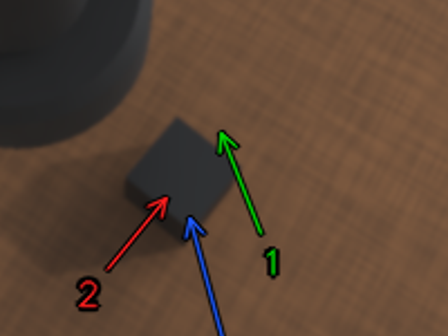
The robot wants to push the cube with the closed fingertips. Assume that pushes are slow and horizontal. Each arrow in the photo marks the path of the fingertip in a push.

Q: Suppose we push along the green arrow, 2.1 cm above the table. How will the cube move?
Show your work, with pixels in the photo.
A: The push goes from [261, 233] to [221, 133].
In the photo, it goes mostly up.
The center of mass is at [180, 182]. Projected to the push's height, it's at [181, 178].
The push's line passes right of the center of mass.
Pushing up, right of the center of mass, turns it counterclockwise.
Answer: It slides, and turns counterclockwise by about 45° (seen from above).
